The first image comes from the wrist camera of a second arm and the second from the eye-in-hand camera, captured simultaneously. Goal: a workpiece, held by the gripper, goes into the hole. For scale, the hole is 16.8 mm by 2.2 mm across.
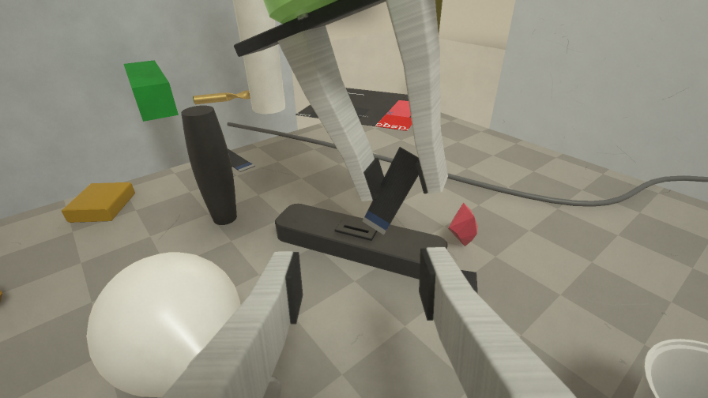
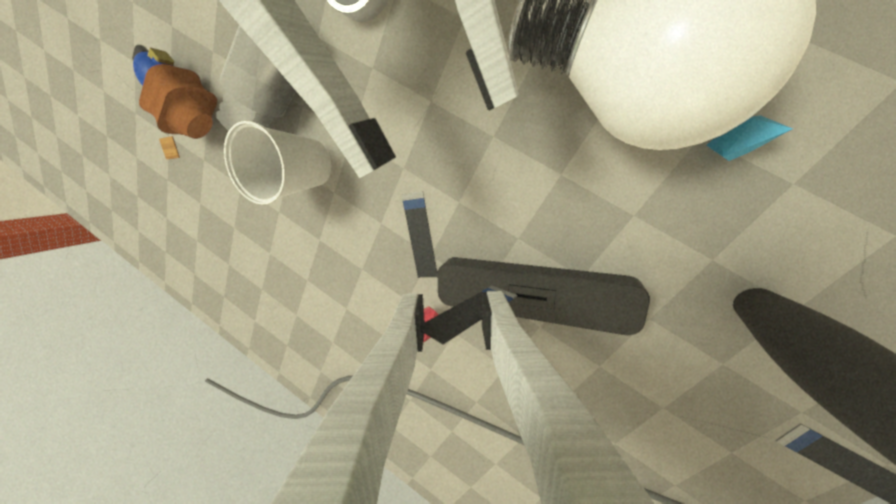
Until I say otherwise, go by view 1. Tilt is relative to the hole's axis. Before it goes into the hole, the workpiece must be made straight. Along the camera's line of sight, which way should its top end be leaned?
Away from the camera
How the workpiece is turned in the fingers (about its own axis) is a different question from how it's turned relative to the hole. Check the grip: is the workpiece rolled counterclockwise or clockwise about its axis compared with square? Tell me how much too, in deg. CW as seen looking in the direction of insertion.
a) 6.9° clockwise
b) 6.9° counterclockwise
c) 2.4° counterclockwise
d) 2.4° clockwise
a
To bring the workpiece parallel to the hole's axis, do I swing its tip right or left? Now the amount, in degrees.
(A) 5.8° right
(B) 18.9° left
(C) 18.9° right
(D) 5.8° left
C
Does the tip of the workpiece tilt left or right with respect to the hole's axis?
Left
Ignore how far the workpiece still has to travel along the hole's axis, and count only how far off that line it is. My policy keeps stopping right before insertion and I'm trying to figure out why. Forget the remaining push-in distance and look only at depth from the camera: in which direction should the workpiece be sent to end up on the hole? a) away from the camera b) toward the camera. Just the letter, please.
a
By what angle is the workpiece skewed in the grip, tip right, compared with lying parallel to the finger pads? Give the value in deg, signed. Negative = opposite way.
-40.9
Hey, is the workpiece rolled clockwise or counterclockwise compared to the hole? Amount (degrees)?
Clockwise, 4.1°
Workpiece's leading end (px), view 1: (373, 227)
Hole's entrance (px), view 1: (356, 228)
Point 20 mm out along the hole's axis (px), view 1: (355, 203)
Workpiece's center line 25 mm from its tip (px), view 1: (388, 199)
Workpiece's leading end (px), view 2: (504, 291)
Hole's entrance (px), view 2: (531, 297)
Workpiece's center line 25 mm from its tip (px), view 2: (477, 307)
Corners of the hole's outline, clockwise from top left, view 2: (515, 293), (546, 297), (546, 301), (515, 297)
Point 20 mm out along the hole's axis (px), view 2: (527, 314)
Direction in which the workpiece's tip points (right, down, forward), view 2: [0.66, -0.21, 0.72]
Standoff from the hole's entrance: 9.4 mm
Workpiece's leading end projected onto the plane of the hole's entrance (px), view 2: (506, 284)
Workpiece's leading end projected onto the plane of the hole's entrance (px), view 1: (372, 239)
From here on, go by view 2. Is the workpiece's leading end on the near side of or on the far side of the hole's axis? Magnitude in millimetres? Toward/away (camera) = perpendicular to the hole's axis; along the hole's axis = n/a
Near side, 3.3 mm
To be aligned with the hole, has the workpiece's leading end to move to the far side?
Yes
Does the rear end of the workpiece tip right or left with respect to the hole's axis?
Left
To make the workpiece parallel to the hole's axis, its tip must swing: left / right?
Left
